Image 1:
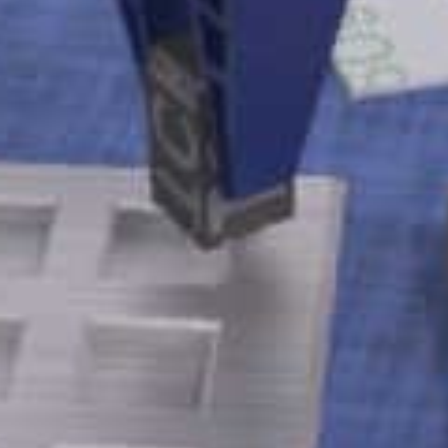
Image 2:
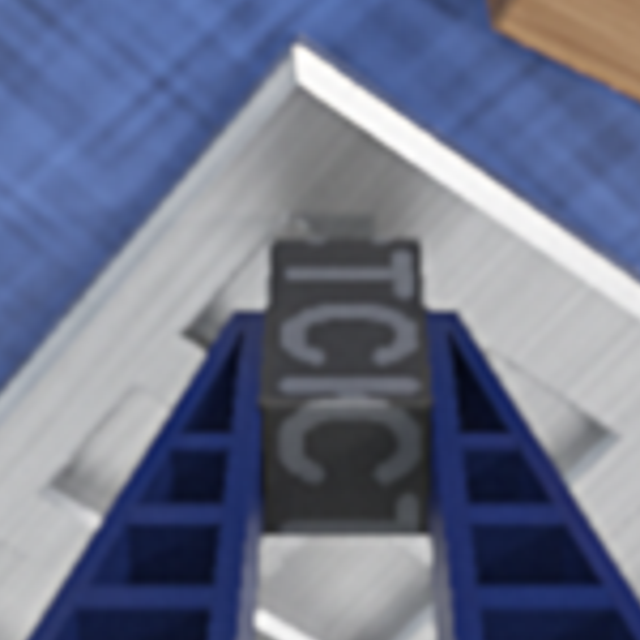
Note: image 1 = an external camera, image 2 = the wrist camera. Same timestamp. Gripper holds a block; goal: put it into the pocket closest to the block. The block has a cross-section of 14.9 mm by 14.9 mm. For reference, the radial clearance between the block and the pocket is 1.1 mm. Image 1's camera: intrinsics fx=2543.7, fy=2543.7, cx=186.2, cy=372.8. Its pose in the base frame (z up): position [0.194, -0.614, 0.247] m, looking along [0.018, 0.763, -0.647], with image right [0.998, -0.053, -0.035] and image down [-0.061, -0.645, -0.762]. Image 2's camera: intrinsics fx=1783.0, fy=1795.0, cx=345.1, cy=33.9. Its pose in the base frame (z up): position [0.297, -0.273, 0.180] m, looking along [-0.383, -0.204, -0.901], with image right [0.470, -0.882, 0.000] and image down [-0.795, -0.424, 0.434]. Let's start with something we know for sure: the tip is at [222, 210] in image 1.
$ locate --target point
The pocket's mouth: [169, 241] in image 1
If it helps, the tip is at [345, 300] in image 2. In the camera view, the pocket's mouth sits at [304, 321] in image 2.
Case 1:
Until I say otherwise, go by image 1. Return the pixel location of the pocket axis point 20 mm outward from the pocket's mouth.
[163, 127]

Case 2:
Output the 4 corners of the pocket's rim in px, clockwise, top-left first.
[118, 203], [234, 208], [222, 281], [101, 275]

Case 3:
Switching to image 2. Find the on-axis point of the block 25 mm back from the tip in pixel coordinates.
[345, 461]

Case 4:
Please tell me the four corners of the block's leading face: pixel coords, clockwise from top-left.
[270, 236], [420, 236], [418, 361], [273, 361]

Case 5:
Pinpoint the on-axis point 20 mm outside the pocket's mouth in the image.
[299, 443]

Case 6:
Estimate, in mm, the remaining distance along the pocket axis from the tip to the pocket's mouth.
5.7 mm

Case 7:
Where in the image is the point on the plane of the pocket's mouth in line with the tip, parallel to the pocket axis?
[345, 268]

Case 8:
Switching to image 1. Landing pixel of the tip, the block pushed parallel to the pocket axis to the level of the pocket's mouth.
[223, 241]

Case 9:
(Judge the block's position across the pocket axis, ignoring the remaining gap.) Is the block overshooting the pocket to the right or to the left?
right
